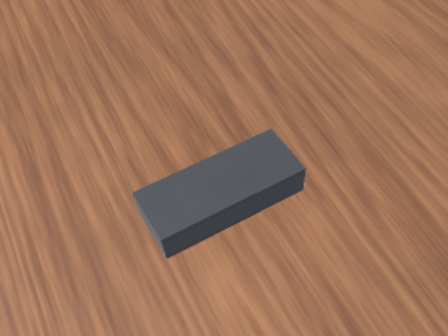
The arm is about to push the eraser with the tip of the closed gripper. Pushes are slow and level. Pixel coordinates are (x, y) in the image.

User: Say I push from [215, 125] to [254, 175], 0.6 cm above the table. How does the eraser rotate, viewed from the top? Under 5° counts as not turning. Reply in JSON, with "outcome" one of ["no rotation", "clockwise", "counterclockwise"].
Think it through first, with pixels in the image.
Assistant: In the image, it goes mostly down.
The center of mass is at [221, 191].
The push's line passes right of the center of mass.
Pushing down, right of the center of mass, turns it clockwise.
Answer: {"outcome": "clockwise"}
